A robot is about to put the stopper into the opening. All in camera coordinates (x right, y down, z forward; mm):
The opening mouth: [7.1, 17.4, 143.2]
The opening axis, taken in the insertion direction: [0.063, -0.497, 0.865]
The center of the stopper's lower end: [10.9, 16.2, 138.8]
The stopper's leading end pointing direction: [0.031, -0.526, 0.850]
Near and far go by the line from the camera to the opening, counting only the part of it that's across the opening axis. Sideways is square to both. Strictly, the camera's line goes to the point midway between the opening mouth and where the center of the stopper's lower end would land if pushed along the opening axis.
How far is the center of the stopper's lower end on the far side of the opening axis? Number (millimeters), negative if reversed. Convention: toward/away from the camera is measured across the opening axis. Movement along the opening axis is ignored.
-3.1
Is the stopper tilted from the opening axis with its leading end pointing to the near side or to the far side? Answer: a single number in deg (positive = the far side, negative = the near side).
-2
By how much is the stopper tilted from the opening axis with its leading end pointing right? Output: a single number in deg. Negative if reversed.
-2
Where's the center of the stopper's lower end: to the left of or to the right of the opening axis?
Right
